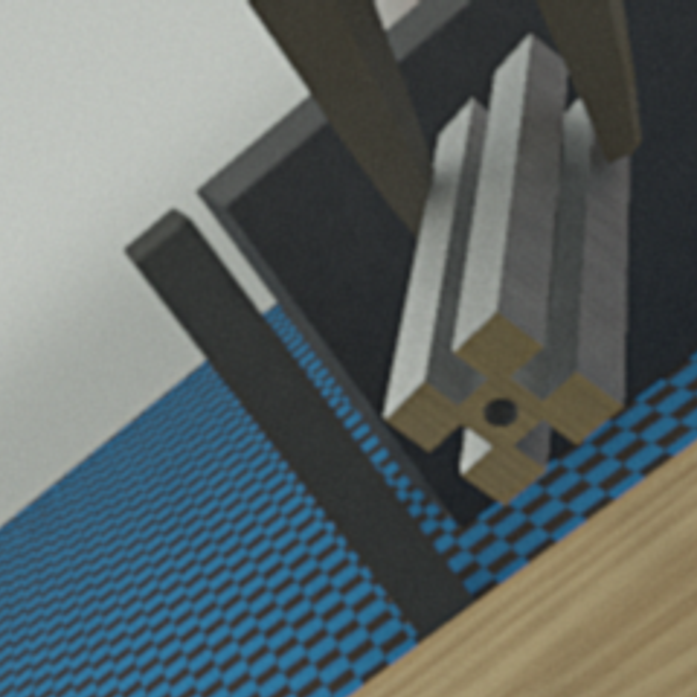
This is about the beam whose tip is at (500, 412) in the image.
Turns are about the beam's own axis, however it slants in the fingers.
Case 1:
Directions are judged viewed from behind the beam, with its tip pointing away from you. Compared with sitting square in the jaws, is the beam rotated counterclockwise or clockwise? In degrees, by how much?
clockwise, 22°
